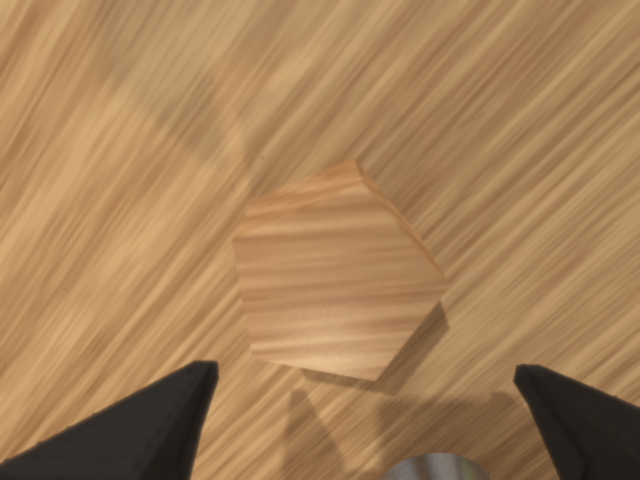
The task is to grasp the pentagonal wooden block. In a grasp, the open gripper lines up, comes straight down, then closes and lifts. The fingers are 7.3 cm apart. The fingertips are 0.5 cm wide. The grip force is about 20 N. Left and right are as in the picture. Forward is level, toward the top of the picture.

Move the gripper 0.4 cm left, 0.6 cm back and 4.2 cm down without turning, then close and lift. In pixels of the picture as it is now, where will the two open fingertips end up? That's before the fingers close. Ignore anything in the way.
[234, 304] and [447, 307]

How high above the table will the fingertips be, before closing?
1.3 cm

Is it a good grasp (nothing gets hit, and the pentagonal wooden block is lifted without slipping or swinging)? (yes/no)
yes
